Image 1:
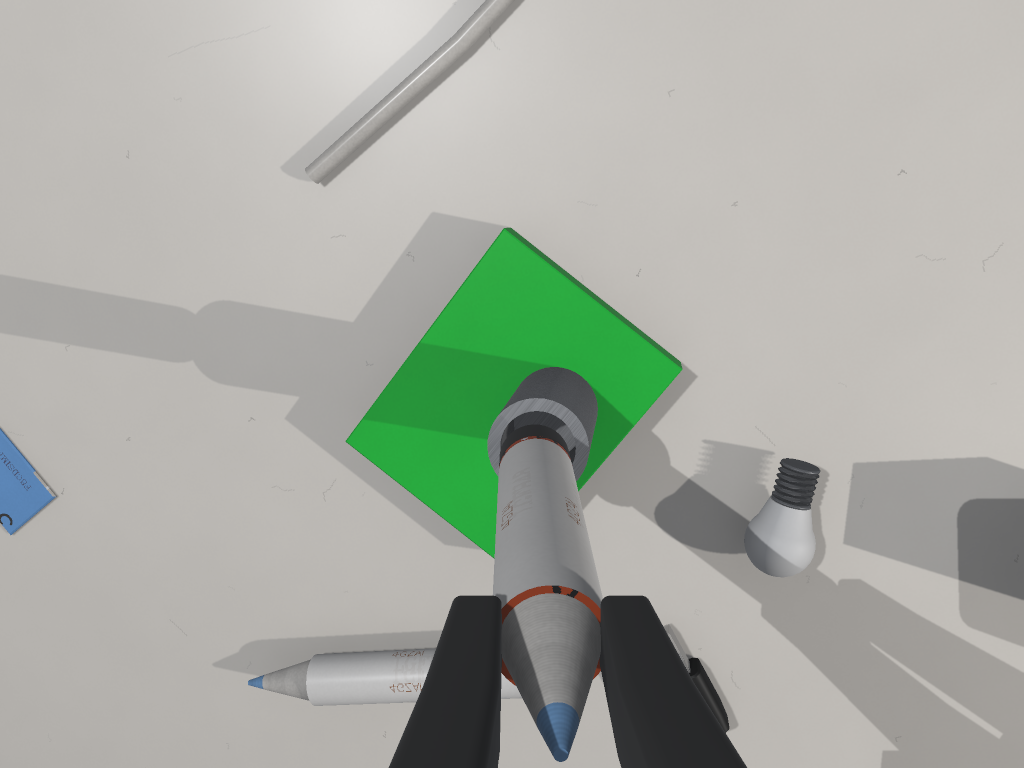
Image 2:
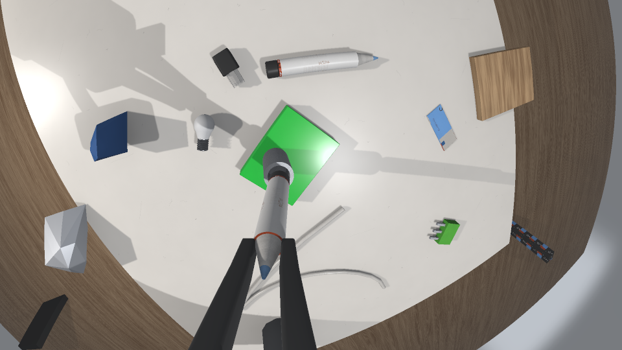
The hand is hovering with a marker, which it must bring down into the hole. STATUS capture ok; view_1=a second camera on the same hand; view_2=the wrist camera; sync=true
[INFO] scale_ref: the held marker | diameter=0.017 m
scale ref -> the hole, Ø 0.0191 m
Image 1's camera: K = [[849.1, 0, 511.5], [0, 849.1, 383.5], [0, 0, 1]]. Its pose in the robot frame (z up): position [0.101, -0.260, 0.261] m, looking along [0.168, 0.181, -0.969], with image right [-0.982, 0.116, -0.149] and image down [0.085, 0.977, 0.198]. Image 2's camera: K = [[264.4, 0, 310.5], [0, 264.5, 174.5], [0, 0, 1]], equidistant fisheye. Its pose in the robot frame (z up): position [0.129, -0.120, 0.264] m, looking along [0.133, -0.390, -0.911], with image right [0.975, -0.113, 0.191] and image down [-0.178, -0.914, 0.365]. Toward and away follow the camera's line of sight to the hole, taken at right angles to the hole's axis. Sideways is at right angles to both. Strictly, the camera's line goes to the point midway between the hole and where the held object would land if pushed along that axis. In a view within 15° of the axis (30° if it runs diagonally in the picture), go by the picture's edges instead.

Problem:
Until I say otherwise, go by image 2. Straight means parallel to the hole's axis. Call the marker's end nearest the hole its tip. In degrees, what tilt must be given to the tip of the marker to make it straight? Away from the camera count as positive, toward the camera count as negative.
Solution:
-1.7°
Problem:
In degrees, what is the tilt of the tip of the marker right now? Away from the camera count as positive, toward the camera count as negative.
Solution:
+1.7°
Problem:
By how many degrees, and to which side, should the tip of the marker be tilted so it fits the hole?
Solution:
8.4° to the left
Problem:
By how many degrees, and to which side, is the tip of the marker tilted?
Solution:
8.4° to the right
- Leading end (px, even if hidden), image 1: (534, 457)
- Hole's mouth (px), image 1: (537, 448)
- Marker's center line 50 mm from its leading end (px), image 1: (541, 535)
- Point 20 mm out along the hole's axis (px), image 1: (527, 471)
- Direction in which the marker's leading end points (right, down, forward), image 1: [0.00, -0.21, 0.98]
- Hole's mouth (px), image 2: (278, 176)
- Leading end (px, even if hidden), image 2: (279, 179)
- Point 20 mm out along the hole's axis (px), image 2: (280, 185)
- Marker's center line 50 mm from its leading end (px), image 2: (274, 209)
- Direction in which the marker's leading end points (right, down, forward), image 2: [-0.04, -0.37, 0.93]
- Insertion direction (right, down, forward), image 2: [-0.19, -0.37, 0.91]
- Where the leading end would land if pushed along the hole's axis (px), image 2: (278, 176)
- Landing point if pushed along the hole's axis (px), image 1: (538, 448)
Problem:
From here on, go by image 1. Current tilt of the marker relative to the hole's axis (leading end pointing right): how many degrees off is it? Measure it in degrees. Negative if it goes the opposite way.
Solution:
-8.0
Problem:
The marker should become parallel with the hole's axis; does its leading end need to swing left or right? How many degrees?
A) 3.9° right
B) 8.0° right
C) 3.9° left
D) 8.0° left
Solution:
B
